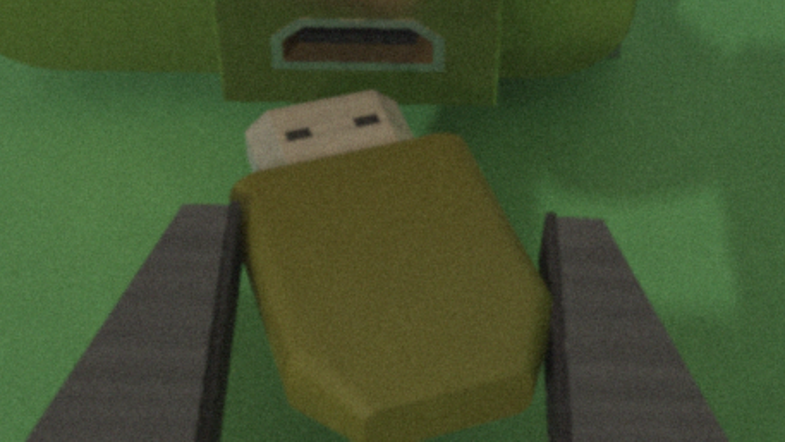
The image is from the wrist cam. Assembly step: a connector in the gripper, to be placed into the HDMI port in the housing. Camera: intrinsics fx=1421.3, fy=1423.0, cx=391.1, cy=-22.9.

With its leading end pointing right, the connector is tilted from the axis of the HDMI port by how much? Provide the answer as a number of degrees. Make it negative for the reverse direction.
-18
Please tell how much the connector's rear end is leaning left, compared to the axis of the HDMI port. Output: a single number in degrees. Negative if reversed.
-18
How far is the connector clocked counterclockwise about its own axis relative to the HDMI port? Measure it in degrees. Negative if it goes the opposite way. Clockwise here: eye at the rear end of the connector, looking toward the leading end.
-1
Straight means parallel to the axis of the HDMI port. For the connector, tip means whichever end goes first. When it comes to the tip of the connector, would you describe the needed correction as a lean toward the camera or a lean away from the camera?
Toward
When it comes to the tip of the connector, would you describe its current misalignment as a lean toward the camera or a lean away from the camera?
Away
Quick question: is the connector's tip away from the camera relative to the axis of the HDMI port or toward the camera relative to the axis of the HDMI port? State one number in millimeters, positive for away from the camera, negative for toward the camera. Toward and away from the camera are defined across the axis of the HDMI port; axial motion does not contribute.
1.3
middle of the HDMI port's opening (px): (357, 44)
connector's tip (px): (320, 118)
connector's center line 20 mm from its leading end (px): (387, 270)
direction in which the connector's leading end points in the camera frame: [-0.30, -0.52, 0.80]
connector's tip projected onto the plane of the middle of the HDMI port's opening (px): (326, 52)
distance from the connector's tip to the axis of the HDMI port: 3.2 mm
